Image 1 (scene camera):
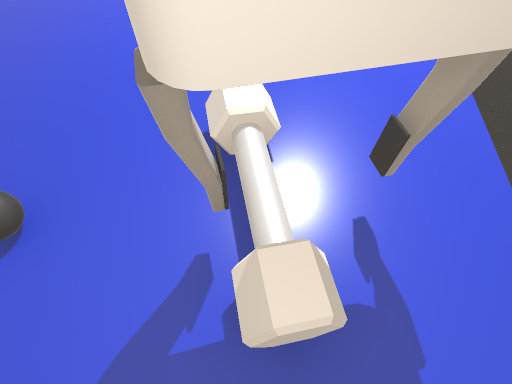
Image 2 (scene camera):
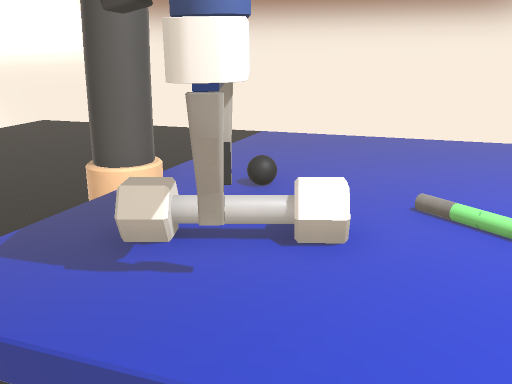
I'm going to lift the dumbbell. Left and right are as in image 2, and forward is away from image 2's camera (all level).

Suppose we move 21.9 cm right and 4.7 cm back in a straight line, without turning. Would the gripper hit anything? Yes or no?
Yes
